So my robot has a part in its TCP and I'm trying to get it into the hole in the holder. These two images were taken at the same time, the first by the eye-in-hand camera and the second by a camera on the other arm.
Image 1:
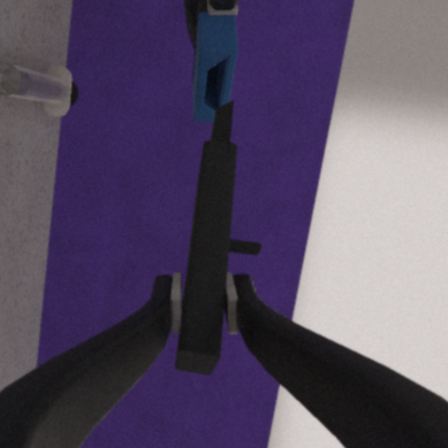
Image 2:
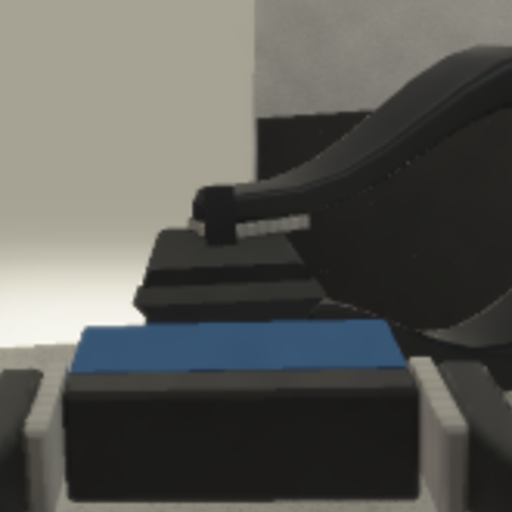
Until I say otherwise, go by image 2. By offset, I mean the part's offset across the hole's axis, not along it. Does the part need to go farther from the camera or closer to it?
Farther from the camera, by 1.6 mm.

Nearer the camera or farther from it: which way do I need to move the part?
Farther from it.

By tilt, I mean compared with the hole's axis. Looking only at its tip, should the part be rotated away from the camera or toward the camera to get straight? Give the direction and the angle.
Away from the camera, 7°

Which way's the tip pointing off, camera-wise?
Toward the camera.

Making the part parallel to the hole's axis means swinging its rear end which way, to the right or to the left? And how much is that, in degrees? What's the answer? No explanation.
1 degree right

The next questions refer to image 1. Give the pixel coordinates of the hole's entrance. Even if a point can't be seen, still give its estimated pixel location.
(214, 89)

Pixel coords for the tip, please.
(220, 123)

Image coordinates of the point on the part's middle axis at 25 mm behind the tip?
(214, 187)

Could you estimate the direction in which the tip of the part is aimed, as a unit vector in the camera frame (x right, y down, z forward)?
[0.16, -0.88, 0.46]

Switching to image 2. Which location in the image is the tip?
(229, 320)

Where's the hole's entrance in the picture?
(233, 370)

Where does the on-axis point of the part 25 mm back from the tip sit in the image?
(225, 293)

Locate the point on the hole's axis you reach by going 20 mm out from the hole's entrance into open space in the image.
(230, 322)

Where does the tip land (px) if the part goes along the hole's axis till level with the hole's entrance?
(232, 357)

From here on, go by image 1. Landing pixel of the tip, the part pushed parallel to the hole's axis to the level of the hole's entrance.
(218, 89)

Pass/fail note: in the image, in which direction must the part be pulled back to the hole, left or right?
Left

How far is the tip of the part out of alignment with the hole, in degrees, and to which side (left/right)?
7 degrees, right

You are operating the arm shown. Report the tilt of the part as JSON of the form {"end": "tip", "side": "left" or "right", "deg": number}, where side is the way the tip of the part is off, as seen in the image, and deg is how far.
{"end": "tip", "side": "right", "deg": 7}
